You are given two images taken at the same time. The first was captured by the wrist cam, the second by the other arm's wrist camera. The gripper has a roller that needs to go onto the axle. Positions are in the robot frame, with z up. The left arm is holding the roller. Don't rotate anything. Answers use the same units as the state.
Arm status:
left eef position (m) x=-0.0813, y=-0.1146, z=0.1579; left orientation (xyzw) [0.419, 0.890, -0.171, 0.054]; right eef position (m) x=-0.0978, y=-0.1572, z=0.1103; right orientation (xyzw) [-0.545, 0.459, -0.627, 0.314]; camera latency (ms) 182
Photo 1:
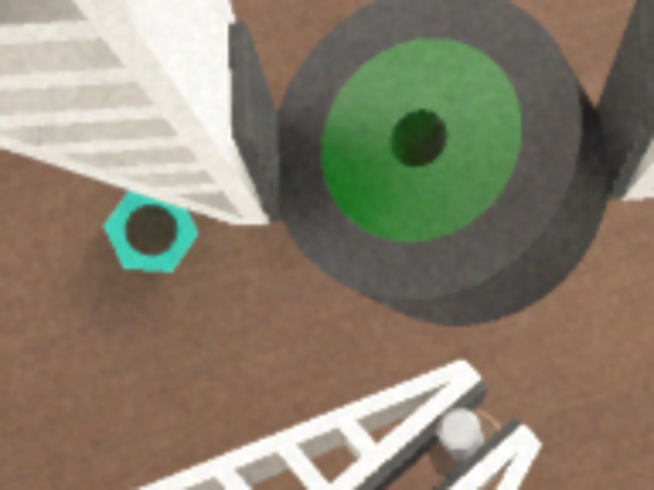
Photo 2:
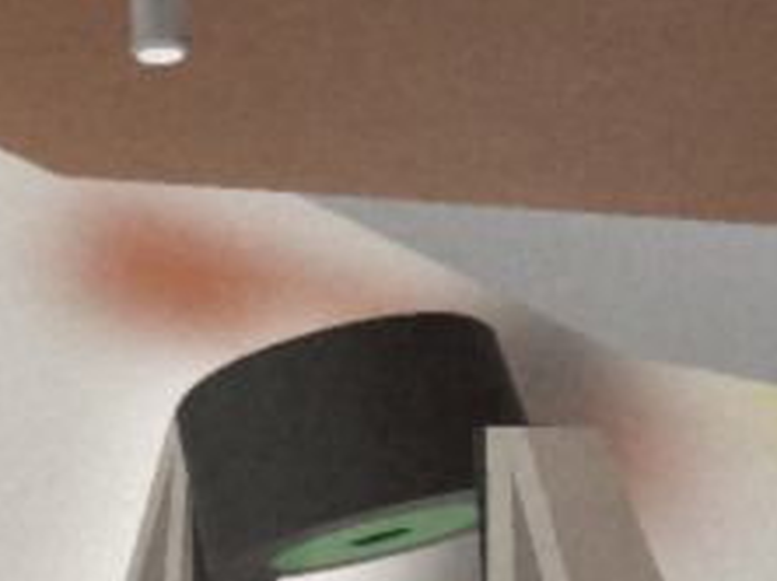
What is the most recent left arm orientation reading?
[0.419, 0.890, -0.171, 0.054]
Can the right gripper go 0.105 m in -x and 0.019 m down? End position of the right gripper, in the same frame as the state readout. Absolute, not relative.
x=-0.2028, y=-0.1572, z=0.0913
